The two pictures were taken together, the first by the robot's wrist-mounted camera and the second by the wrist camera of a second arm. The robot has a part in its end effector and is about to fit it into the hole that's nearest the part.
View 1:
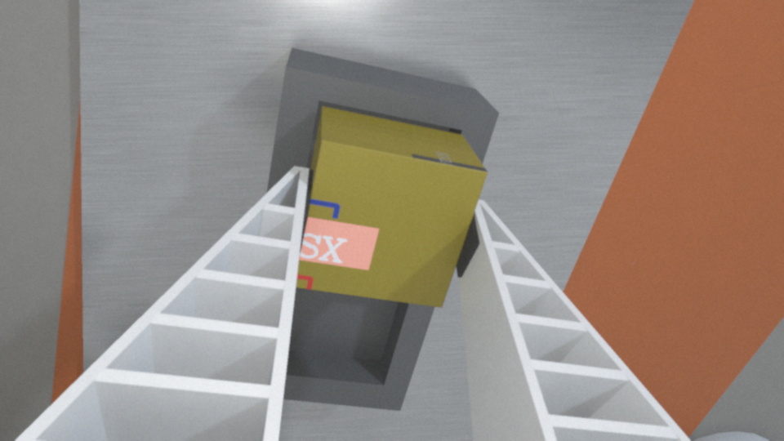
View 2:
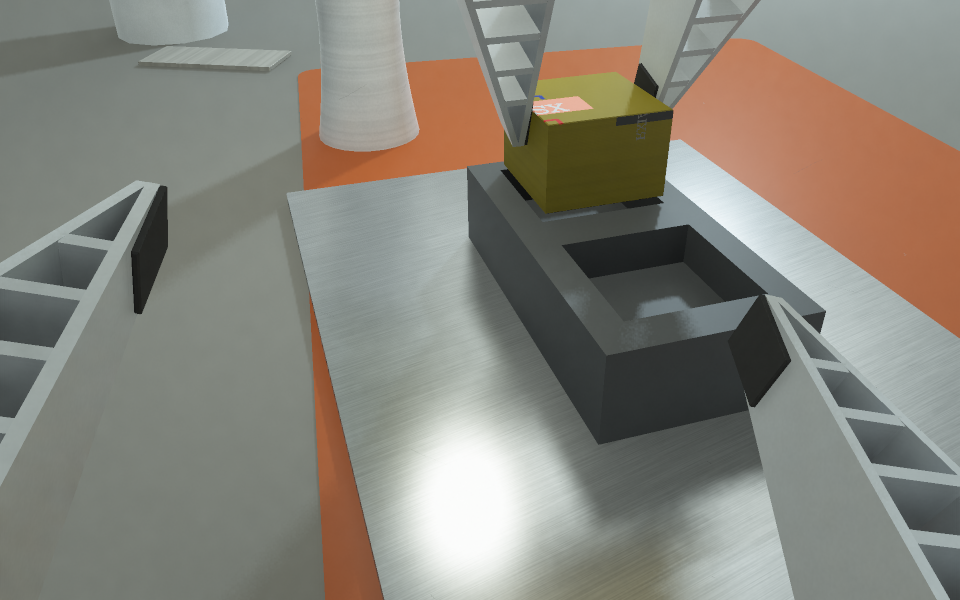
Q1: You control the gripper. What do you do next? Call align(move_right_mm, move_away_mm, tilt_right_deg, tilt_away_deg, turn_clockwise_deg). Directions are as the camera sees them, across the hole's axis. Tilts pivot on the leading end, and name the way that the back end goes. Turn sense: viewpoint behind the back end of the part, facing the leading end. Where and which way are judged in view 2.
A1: align(-0.4, -0.1, 0, 0, 0)
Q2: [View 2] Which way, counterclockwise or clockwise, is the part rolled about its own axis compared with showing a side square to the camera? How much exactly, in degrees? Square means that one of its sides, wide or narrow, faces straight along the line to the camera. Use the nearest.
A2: counterclockwise, 24.4°
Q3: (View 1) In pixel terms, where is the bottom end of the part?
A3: [377, 185]
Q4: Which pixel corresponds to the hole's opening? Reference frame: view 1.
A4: [375, 182]
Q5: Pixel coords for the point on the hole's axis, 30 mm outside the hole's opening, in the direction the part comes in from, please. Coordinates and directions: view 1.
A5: [385, 232]
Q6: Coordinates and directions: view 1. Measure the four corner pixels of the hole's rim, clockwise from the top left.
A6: [318, 100], [462, 130], [424, 252], [294, 232]
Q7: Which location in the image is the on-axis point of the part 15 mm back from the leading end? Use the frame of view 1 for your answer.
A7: [382, 209]
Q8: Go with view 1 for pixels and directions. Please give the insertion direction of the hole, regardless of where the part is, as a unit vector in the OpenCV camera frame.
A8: [-0.10, -0.46, 0.88]
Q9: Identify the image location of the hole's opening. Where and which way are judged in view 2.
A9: [578, 185]
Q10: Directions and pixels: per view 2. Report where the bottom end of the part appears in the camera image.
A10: [580, 179]
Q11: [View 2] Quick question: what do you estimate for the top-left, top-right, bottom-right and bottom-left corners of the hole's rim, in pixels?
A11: [500, 170], [609, 155], [664, 203], [542, 222]
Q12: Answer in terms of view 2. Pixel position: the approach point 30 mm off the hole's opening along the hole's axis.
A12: [584, 94]
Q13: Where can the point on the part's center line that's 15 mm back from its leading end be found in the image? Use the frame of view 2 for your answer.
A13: [582, 135]
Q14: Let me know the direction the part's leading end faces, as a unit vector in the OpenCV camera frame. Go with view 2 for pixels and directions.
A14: [0.01, 0.84, 0.54]
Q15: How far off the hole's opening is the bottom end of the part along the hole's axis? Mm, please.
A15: 2.0 mm
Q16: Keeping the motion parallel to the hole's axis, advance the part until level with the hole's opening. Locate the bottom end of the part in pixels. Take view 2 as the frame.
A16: [579, 185]
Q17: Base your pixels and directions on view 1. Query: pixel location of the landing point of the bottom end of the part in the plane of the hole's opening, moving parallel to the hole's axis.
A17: [377, 183]
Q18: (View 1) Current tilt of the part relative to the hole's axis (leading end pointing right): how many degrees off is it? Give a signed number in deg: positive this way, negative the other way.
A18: 0.0
